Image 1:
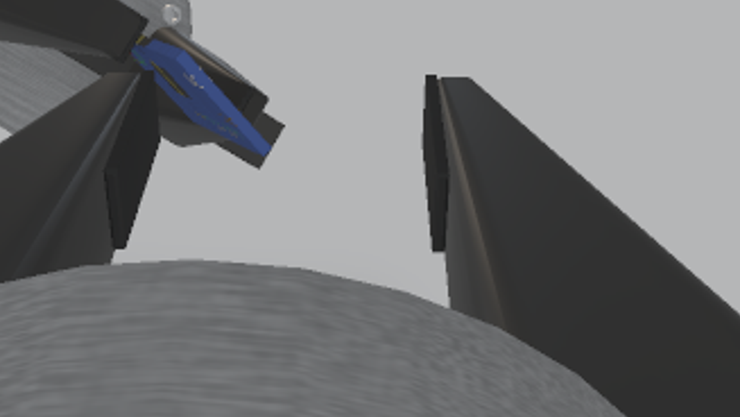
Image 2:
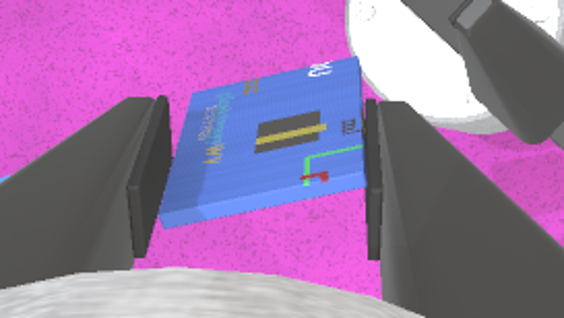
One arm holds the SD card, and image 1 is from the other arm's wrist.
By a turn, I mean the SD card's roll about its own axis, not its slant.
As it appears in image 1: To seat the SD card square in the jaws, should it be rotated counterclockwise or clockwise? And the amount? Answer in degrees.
Counterclockwise, 15°

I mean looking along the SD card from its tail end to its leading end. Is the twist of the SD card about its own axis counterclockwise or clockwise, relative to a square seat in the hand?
Counterclockwise

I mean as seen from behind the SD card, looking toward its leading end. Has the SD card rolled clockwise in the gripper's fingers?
No

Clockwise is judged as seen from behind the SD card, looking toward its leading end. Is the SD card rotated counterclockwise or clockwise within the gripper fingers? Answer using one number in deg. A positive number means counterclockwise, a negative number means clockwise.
15
